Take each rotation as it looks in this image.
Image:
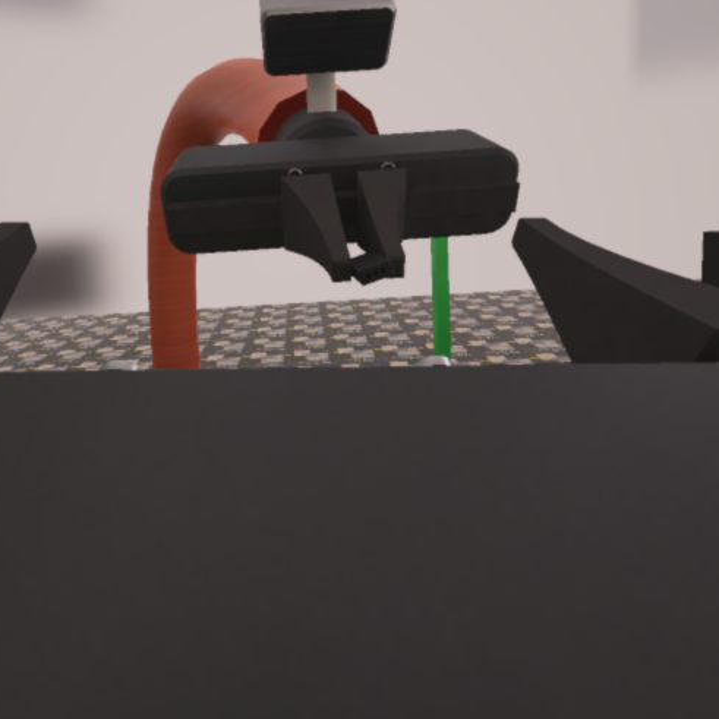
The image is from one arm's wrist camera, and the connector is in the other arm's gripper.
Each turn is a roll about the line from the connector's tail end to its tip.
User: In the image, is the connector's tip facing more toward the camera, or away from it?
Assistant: toward
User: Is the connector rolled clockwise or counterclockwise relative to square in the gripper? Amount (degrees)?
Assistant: 16° counterclockwise
